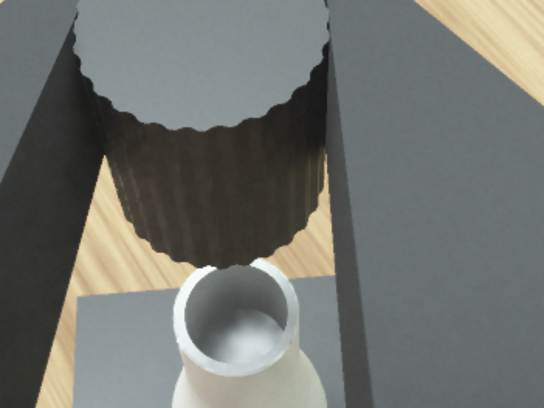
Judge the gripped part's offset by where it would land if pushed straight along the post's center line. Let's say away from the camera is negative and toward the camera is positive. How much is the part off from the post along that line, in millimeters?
-2.0 mm

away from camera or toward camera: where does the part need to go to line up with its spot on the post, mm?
toward camera, 2.0 mm

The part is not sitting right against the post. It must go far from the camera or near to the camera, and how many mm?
Near to the camera, by 2.0 mm.
